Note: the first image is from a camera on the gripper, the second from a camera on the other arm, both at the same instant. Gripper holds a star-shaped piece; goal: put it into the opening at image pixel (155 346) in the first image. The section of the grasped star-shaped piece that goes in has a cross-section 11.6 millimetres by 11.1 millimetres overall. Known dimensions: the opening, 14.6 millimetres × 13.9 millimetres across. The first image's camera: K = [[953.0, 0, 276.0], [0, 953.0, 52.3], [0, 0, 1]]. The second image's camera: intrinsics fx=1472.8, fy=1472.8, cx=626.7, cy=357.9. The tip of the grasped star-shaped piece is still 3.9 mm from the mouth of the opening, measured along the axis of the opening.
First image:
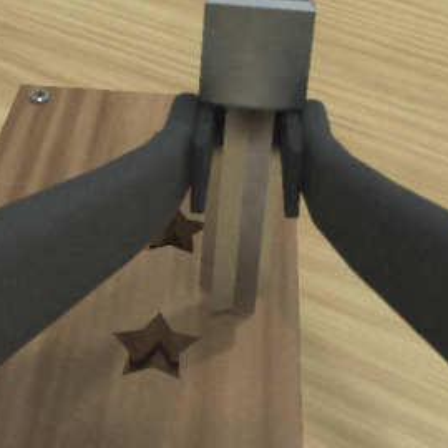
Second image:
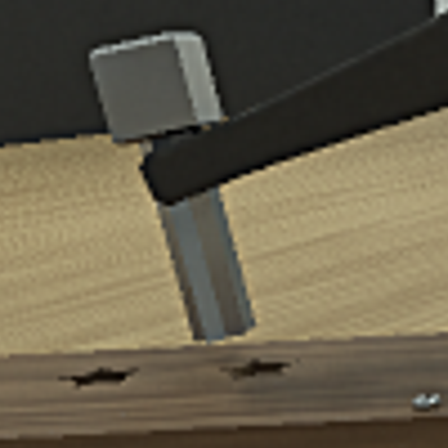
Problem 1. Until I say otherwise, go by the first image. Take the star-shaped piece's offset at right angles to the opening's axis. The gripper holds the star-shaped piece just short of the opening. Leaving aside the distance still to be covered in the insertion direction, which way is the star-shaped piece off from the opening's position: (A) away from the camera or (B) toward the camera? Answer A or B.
A
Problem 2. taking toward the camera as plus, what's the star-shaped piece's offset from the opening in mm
-8 mm
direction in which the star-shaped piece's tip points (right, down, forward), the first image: [-0.09, 0.93, 0.37]
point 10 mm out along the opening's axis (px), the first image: [155, 301]
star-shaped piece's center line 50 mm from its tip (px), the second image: [152, 68]
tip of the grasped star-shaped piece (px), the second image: [226, 335]
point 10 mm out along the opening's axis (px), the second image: [250, 314]
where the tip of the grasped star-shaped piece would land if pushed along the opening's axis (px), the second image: [228, 356]
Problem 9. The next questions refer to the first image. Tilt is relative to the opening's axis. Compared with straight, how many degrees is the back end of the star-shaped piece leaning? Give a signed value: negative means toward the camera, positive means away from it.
+9°
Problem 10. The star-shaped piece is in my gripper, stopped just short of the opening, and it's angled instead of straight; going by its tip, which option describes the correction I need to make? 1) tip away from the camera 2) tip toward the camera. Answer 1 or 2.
1
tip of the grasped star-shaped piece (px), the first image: [233, 295]
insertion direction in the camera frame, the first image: [-0.08, 0.86, 0.51]
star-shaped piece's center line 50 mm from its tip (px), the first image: [258, 14]
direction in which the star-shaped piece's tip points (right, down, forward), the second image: [0.21, 0.96, 0.21]
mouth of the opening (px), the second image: [257, 369]
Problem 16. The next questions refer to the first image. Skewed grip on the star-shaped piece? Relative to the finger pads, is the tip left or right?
left
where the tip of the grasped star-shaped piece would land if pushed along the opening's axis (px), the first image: [231, 311]
